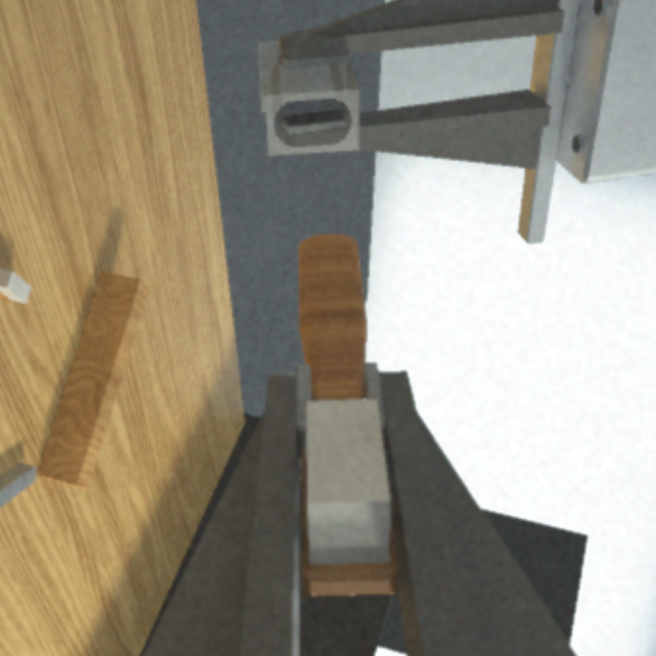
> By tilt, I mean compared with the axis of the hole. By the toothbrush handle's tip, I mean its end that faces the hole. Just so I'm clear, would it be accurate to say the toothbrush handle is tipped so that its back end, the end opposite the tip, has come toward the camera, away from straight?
Yes
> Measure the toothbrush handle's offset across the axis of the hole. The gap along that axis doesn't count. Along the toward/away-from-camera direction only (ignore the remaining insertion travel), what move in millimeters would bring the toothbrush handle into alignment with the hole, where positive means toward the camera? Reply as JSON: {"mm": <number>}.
{"mm": 7.7}
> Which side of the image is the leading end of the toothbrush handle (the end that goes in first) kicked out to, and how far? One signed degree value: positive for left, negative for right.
-2°
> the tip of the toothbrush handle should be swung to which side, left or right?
left
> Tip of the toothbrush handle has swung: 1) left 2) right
2
